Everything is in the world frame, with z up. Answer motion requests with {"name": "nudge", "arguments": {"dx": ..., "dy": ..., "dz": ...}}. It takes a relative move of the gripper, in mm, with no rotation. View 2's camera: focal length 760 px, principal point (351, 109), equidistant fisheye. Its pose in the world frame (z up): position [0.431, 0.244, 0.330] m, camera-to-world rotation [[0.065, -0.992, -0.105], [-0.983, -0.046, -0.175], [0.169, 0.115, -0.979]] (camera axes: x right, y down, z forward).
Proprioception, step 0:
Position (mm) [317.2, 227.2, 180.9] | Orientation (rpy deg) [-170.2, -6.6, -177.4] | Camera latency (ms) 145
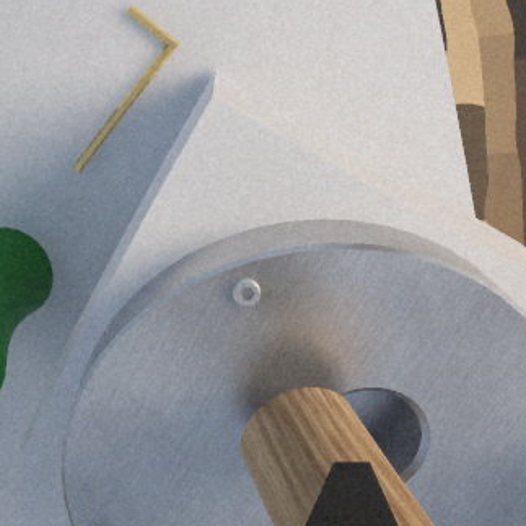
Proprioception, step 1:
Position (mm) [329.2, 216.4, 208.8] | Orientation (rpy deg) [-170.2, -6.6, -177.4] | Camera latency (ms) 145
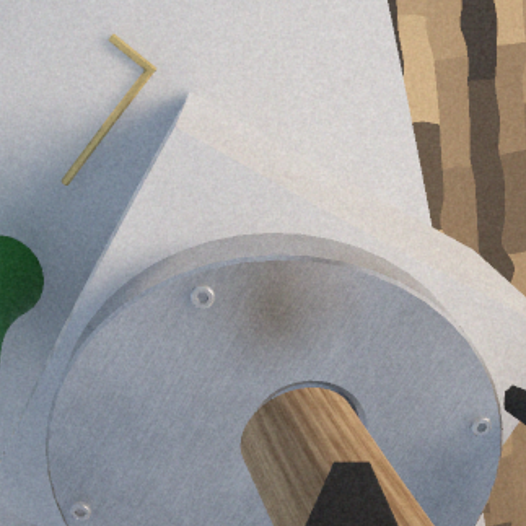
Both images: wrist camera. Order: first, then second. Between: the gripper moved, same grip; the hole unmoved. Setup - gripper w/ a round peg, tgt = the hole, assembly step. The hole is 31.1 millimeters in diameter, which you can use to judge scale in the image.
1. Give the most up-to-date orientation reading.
[-170.2, -6.6, -177.4]

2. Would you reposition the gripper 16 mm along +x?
{"name": "nudge", "arguments": {"dx": 16.0, "dy": 0.0, "dz": 0.0}}
